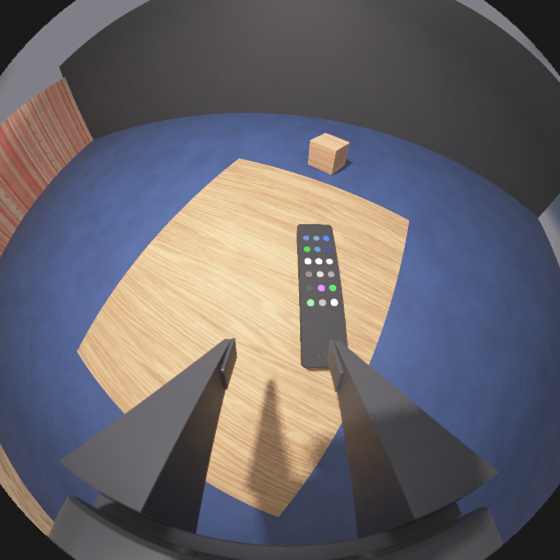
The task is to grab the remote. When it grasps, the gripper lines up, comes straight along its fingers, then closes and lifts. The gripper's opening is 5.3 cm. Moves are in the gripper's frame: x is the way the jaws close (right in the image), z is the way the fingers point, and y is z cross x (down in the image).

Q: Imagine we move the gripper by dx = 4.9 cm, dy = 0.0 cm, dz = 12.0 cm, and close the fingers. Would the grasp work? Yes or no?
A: No

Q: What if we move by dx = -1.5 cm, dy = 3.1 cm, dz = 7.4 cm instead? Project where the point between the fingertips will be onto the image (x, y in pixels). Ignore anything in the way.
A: [266, 328]

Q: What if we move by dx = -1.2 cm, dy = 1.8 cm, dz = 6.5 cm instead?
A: [269, 321]

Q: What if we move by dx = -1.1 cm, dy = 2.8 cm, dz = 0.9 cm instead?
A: [265, 374]

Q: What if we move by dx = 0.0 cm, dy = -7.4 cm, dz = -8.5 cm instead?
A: [285, 211]

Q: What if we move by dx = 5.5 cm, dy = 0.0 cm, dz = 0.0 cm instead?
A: [373, 347]

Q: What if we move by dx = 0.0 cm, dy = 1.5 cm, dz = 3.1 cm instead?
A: [282, 340]

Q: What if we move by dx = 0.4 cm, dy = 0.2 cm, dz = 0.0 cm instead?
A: [289, 352]

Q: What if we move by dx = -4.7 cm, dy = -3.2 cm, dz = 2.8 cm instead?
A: [211, 279]
